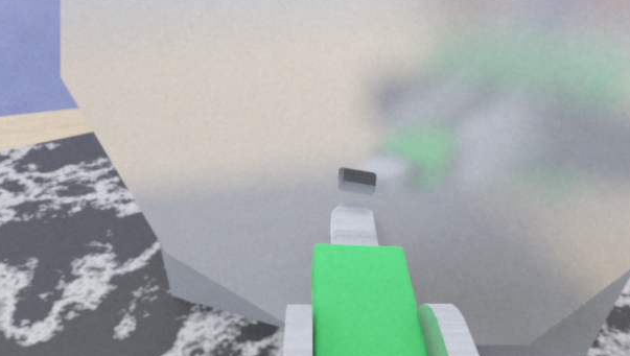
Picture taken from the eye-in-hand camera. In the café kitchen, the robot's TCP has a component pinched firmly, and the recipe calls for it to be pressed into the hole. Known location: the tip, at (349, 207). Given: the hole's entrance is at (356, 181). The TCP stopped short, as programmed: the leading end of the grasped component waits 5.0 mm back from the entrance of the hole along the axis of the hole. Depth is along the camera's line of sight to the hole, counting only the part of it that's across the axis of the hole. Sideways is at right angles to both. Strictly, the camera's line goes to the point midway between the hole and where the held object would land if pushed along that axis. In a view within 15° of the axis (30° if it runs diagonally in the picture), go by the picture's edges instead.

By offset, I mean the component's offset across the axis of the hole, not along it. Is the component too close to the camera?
No.
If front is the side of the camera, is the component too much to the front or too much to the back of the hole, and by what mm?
Too much to the back, 3 mm.
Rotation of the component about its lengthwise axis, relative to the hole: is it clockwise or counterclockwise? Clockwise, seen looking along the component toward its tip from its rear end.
clockwise
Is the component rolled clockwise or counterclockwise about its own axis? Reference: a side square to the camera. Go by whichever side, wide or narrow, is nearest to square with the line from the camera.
clockwise
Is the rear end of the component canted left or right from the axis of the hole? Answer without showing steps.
right
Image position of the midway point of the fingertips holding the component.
(364, 319)
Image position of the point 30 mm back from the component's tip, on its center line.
(363, 327)
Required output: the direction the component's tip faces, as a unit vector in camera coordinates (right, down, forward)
[0.01, -0.66, 0.75]
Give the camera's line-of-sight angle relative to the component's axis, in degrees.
39°
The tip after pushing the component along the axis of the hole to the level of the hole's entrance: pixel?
(355, 196)
